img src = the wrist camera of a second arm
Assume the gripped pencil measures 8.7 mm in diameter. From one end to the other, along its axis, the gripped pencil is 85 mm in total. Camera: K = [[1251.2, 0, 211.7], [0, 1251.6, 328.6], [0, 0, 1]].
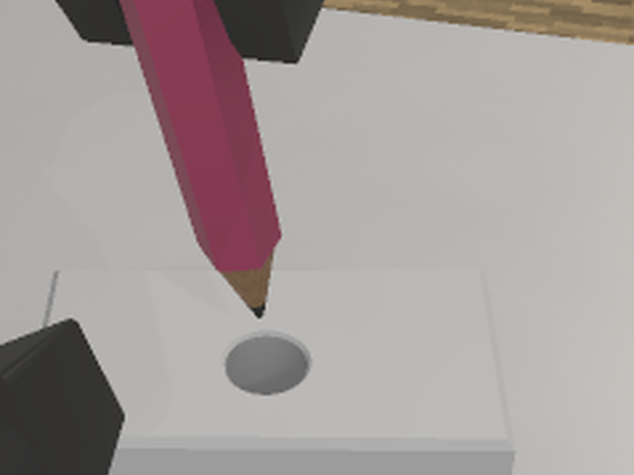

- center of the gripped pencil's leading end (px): (259,314)
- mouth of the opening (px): (265,362)
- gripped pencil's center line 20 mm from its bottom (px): (230,207)
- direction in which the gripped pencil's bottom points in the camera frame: [0.17, 0.51, 0.84]
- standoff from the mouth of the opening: 9.1 mm
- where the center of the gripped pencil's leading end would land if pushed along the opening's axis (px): (261,371)
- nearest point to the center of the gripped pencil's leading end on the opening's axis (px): (264,305)
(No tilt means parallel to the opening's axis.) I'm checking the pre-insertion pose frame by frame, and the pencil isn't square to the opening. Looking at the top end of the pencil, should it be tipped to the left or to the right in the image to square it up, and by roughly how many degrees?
To the right, about 7.4°
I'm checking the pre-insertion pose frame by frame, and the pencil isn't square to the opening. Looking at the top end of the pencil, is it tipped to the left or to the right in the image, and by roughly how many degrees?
To the left, about 7.4°
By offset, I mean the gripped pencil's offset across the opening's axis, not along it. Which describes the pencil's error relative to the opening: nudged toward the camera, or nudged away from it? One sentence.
It's nudged toward the camera.
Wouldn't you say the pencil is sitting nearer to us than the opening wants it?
Yes
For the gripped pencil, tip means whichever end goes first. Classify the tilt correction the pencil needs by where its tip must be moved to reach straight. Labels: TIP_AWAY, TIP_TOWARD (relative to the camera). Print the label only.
TIP_TOWARD
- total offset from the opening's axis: 1.7 mm
